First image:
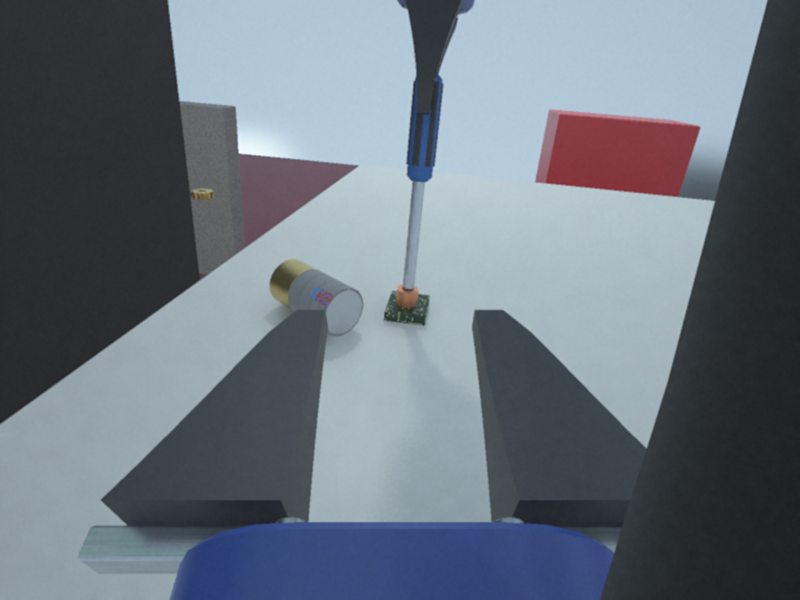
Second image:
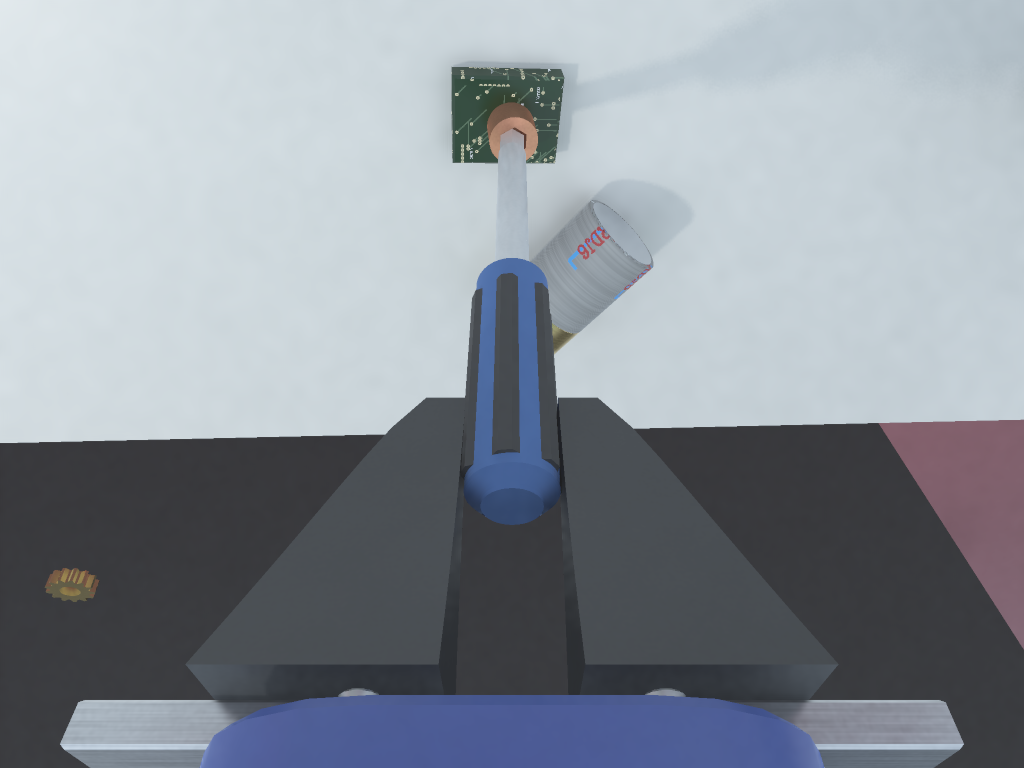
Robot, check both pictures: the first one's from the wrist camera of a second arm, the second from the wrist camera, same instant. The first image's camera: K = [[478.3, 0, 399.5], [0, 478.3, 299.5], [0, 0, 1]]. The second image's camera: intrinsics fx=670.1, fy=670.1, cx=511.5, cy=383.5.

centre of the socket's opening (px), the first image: [407, 288]
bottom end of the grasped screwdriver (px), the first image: [408, 287]
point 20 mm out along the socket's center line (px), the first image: [410, 262]
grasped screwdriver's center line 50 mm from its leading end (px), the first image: [415, 216]
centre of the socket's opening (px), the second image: [513, 141]
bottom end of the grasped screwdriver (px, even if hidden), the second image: [512, 141]
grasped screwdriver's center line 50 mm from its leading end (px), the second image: [512, 226]
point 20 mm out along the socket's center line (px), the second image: [520, 172]
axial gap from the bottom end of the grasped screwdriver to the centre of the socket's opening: 0.5 mm
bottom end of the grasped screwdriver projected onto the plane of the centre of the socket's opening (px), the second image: [511, 140]
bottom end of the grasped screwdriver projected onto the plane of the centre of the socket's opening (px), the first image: [408, 288]
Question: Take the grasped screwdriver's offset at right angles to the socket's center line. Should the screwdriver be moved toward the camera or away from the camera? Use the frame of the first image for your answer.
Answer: toward the camera
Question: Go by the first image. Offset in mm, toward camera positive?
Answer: -0.6 mm
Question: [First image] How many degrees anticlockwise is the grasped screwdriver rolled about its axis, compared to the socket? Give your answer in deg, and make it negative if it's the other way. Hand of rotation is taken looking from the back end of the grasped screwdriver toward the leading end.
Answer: 3.2
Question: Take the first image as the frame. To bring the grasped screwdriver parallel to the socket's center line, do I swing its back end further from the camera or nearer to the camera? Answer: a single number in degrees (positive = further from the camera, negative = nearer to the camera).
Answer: -5.5
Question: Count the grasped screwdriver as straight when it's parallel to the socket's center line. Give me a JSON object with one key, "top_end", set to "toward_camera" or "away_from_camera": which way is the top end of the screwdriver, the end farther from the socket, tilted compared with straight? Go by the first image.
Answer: {"top_end": "away_from_camera"}
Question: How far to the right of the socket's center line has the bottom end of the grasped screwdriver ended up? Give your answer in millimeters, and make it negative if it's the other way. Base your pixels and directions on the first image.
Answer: 0.4
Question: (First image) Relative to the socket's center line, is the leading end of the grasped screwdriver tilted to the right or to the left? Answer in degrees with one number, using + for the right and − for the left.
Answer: -0.5
